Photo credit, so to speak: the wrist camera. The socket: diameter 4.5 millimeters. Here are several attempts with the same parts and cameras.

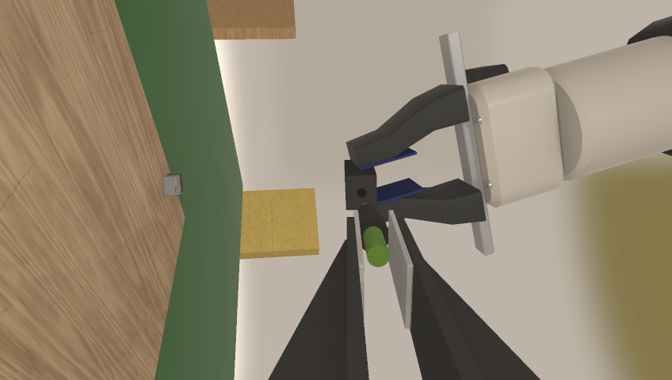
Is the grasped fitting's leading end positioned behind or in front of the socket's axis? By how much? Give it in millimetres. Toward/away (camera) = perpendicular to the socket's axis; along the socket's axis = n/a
In front, 1.3 mm

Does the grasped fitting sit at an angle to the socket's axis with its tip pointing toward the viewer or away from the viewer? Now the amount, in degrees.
Away, 6 degrees
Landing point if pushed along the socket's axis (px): (362, 189)
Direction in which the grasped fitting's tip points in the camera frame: [0.01, -0.17, 0.99]

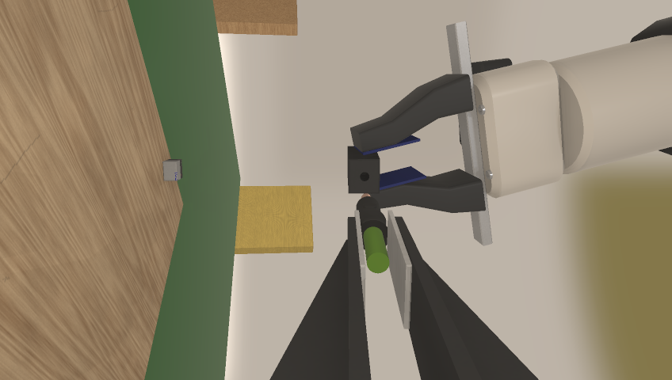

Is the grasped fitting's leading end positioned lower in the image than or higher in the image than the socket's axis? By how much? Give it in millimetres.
Lower, 1.3 mm

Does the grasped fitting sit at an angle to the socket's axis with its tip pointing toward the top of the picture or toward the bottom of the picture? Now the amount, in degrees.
0 degrees
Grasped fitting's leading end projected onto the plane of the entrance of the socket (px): (362, 179)
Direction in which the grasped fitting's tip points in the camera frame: [0.01, -0.27, 0.96]

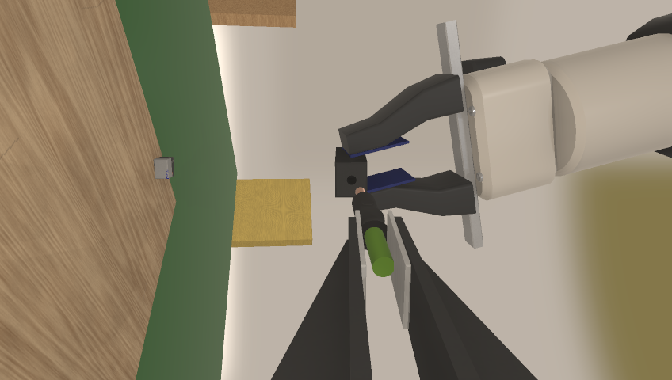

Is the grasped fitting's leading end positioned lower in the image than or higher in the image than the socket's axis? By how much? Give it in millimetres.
Higher, 2.4 mm

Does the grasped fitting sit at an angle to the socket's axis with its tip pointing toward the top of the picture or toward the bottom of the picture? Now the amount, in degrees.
Up, 3 degrees
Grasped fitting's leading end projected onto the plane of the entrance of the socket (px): (357, 175)
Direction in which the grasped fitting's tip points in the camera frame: [-0.05, -0.33, 0.94]

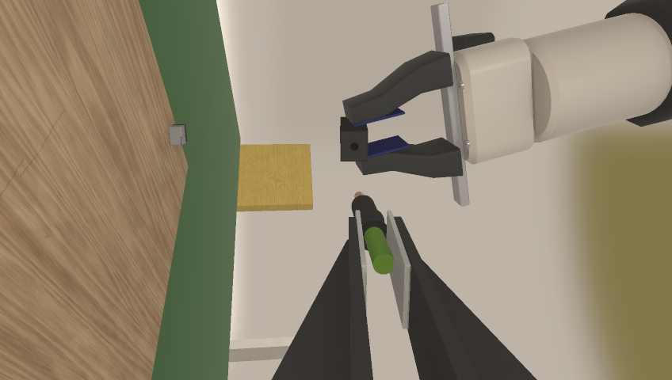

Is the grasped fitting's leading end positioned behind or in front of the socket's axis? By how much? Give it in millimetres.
Behind, 3.7 mm

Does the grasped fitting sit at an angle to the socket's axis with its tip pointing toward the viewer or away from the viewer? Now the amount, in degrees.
Away, 4 degrees
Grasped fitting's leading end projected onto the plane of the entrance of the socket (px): (354, 153)
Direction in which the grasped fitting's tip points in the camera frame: [-0.06, -0.29, 0.96]

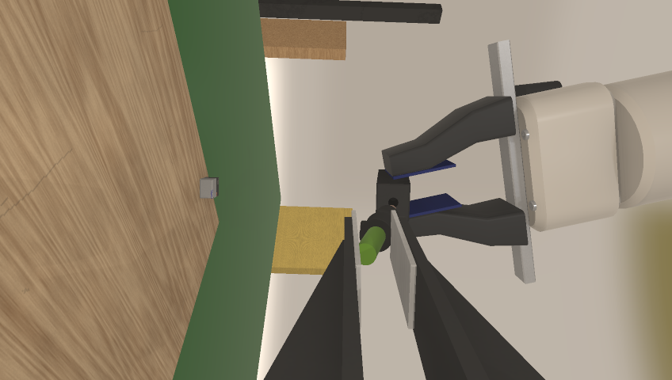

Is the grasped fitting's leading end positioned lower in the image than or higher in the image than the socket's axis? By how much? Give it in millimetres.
Higher, 1.1 mm

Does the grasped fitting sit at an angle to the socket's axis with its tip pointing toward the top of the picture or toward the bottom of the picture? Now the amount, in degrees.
Down, 3 degrees
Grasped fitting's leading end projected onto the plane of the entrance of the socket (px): (391, 199)
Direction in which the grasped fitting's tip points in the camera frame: [0.24, -0.15, 0.96]

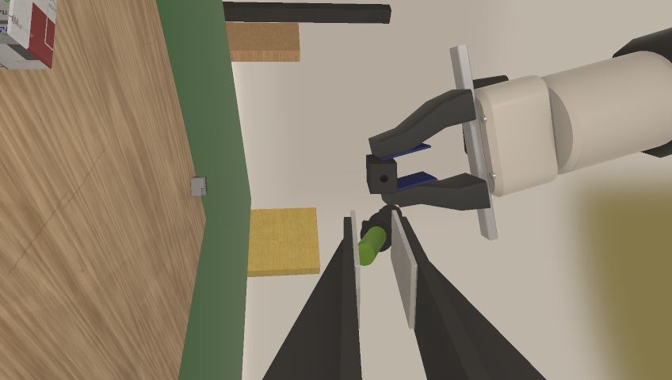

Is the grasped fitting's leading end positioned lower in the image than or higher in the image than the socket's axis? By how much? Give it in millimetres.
Lower, 0.3 mm

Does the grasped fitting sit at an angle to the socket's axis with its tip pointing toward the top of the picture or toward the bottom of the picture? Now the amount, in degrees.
Down, 3 degrees
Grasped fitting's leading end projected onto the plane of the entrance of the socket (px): (381, 179)
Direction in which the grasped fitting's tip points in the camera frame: [0.27, -0.16, 0.95]
